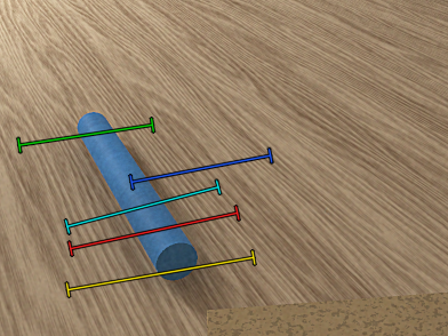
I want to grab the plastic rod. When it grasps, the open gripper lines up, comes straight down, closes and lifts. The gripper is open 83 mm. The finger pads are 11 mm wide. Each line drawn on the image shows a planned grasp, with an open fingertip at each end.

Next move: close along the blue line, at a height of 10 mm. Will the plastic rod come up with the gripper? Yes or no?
No
